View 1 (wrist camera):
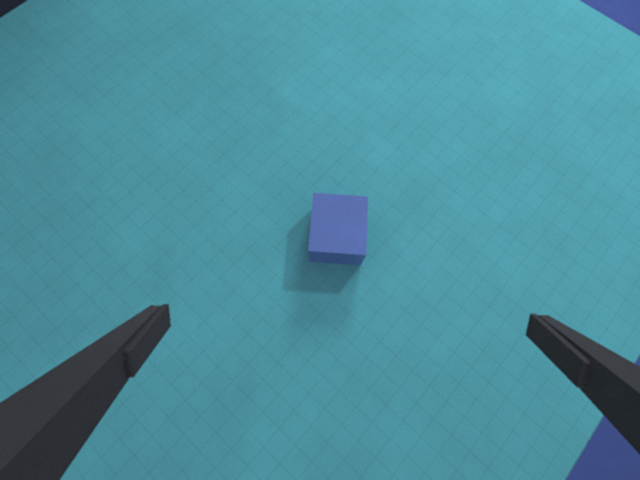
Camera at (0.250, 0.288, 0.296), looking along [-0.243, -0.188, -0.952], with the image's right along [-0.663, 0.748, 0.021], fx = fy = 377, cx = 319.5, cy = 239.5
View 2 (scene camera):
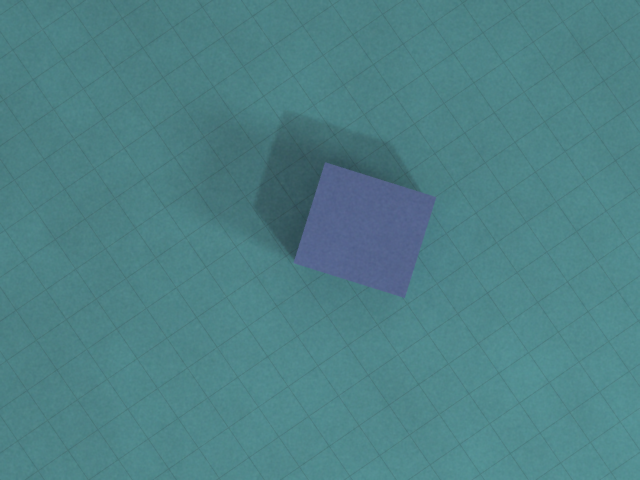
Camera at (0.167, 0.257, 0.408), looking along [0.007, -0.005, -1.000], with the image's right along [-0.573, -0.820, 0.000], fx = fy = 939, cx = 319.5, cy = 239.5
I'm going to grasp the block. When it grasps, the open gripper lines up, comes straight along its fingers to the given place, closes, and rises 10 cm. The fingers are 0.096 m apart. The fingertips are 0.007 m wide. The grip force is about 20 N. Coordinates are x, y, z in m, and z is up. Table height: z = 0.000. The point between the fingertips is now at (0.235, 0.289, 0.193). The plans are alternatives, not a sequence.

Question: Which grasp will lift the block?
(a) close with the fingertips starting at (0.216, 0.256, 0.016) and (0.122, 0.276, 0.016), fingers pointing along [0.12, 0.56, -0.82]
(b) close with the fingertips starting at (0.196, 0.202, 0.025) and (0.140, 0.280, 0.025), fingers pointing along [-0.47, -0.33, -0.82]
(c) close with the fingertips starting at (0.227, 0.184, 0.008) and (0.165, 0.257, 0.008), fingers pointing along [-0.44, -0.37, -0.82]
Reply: (b)

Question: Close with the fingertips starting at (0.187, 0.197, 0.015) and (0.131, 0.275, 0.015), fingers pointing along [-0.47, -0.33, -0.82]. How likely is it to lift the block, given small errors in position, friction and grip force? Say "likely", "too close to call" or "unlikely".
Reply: likely

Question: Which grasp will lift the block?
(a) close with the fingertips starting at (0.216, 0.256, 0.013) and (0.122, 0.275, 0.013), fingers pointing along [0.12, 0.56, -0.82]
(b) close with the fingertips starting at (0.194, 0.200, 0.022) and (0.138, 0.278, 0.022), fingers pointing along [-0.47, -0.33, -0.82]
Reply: (b)

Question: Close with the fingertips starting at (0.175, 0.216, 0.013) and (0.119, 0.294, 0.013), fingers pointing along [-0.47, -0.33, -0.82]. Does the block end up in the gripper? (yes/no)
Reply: yes

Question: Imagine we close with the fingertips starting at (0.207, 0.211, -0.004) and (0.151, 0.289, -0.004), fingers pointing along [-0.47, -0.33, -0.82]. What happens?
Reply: A finger hits the table on the way in.
